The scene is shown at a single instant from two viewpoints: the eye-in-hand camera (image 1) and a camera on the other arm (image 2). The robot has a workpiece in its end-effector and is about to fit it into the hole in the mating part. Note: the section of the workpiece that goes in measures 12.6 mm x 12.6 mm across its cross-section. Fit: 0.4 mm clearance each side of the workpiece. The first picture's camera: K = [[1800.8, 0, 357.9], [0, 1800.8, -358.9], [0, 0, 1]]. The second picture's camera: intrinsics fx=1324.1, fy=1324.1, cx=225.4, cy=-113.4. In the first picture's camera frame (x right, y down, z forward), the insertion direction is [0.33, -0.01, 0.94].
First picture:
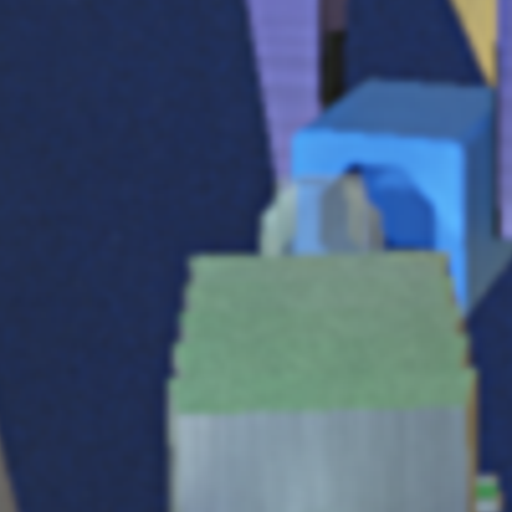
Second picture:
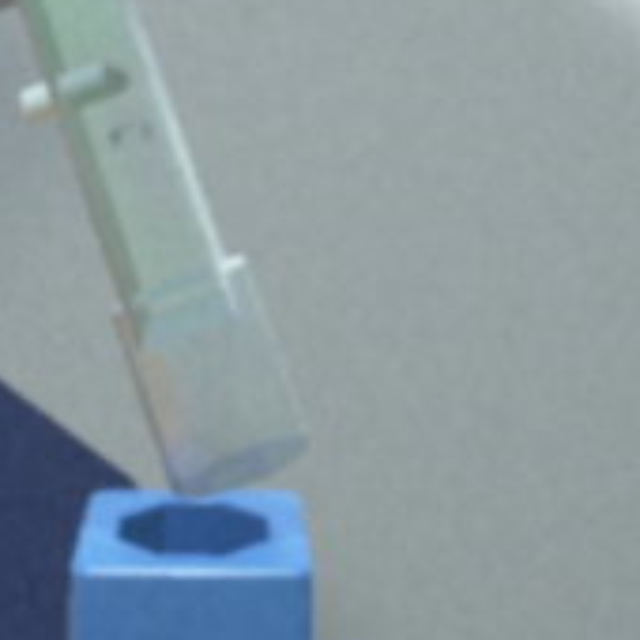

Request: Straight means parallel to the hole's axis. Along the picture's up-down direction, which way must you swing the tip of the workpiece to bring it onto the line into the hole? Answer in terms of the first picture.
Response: Downward
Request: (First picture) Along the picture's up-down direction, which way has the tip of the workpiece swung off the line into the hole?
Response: Upward
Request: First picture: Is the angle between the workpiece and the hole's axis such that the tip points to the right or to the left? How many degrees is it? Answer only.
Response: 21° left
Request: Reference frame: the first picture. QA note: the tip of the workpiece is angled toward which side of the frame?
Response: Left
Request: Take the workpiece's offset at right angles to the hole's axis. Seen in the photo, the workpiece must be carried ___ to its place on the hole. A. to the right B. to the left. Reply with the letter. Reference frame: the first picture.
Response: A
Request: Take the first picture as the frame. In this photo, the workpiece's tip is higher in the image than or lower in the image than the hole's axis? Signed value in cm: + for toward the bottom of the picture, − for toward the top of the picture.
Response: -0.02
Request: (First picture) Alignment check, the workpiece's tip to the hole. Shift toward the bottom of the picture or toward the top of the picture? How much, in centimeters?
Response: 0.02 cm down
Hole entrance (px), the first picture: (376, 226)
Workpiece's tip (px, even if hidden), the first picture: (322, 235)
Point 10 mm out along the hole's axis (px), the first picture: (345, 256)
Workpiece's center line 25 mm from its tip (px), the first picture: (323, 333)
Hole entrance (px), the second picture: (193, 526)
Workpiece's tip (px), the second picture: (242, 466)
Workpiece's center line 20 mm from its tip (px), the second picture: (167, 250)
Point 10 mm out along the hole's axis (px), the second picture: (194, 410)
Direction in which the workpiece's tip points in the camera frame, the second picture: [0.34, 0.93, -0.15]
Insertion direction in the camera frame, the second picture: [-0.01, 0.99, -0.13]
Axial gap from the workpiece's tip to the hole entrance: 0.52 cm
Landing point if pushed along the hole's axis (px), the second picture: (242, 528)
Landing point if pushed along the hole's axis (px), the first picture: (339, 220)
